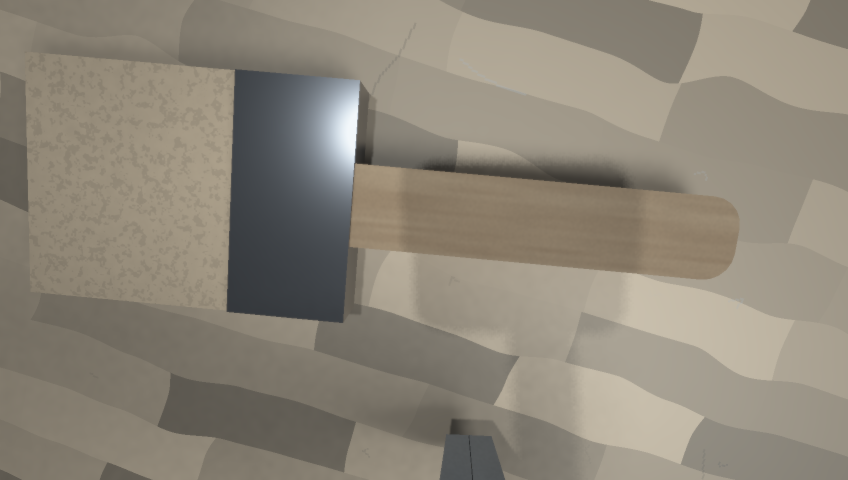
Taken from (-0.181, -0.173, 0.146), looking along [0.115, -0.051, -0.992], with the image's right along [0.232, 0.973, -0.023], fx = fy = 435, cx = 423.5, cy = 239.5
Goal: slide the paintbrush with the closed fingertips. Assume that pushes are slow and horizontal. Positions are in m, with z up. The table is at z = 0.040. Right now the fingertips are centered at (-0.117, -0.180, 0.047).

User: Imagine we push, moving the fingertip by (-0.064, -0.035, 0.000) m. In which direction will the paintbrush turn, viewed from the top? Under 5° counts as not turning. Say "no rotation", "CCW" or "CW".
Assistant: CW

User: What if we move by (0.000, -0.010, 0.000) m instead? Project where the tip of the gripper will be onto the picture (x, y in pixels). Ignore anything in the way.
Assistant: (427, 459)

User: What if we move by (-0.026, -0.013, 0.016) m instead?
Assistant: (382, 393)
